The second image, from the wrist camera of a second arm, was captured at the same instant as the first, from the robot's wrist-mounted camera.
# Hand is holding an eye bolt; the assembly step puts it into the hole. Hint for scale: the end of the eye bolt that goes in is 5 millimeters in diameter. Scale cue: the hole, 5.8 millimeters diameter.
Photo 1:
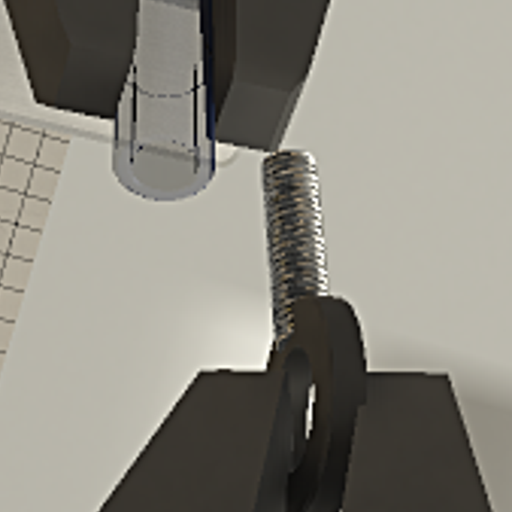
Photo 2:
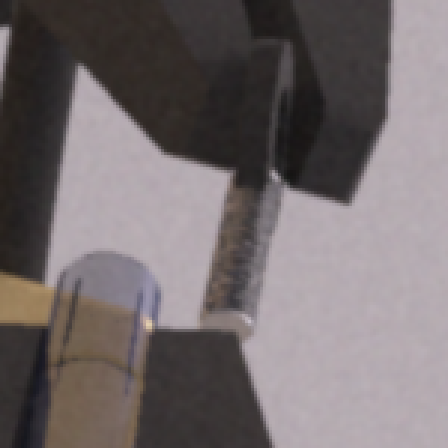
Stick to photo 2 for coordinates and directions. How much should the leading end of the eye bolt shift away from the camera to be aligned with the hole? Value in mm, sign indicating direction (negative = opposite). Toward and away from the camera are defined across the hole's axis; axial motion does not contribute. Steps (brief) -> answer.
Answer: Leading end at [225, 328], hole at [108, 292]
Gap along the axis ≈ 1.9 mm
Pushed straight in, it lands at [224, 342]
Its miss has a component of 34.9 px farther from the camera
Scale that way ≈ 9.28 px/mm
Offset = 34.9 / 9.28 = 3.8 mm
Answer: -3.8

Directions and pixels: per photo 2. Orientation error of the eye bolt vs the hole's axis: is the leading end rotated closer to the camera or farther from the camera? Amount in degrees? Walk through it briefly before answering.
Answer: Leading end at [225, 328]
30 mm back along its center line: [271, 99]
If it were straight, that would be at [242, 147]
The difference has a component of 55.0 px closer to the camera
At about 8.6 px/mm, that's 55.0 / 8.6 = 6.4 mm
Its rear end leans asin(6.4 / 30) = 12° that way, so its leading end points farther from the camera
Answer: farther, 12 deg

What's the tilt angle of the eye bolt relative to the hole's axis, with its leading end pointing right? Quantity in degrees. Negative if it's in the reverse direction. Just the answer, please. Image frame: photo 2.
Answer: -4

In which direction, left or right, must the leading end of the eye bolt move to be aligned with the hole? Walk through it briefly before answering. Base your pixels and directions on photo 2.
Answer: Leading end at [225, 328], hole at [108, 292]
Gap along the axis ≈ 1.9 mm
Pushed straight in, it lands at [224, 342]
Its miss has a component of 121.2 px right
Scale that way ≈ 11.73 px/mm
Offset = 121.2 / 11.73 = 10.3 mm
Answer: left
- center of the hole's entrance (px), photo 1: [164, 167]
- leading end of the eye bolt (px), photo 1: [288, 163]
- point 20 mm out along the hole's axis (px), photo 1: [163, 334]
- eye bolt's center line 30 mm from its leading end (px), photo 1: [315, 470]
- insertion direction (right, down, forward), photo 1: [-0.15, -0.72, 0.68]
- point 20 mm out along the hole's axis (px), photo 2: [131, 165]
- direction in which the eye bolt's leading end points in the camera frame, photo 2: [-0.08, 0.71, -0.70]
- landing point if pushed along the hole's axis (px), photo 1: [288, 149]
